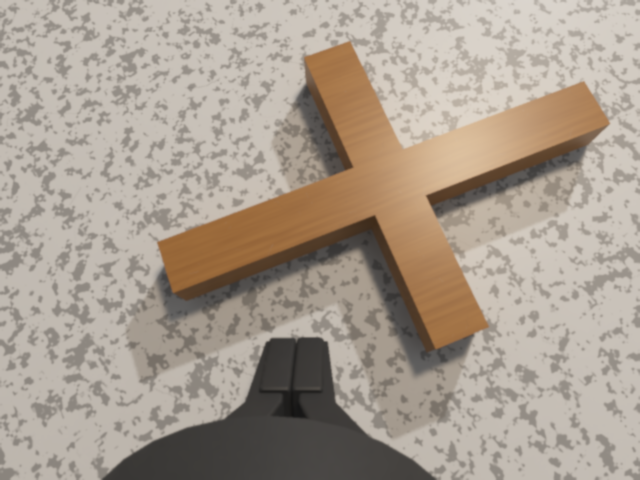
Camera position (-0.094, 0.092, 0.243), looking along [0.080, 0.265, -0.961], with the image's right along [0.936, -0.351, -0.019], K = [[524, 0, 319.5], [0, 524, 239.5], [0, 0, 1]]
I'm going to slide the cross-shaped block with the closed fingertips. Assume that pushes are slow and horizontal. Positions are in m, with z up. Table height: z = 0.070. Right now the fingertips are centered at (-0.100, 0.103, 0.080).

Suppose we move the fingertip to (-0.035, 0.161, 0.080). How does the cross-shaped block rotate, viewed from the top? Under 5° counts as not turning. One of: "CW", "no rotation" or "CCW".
no rotation

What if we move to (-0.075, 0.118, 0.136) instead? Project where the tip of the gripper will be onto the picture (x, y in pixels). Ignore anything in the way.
(371, 238)
